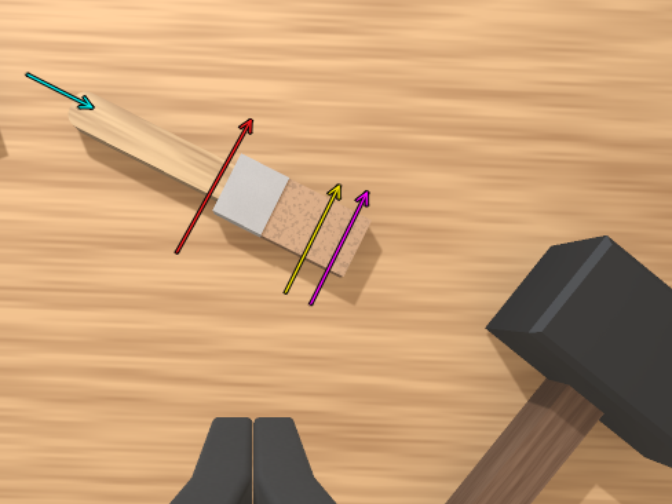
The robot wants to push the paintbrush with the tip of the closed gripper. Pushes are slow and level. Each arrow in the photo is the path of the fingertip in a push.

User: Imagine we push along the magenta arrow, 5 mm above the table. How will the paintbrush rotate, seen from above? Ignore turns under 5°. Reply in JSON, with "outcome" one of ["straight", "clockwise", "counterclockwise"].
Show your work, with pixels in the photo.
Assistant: The push goes from (310, 303) to (366, 192).
In the photo, it goes mostly up.
The center of mass is at (230, 186).
The push's line passes right of the center of mass.
Pushing up, right of the center of mass, turns it counterclockwise.
Answer: {"outcome": "counterclockwise"}
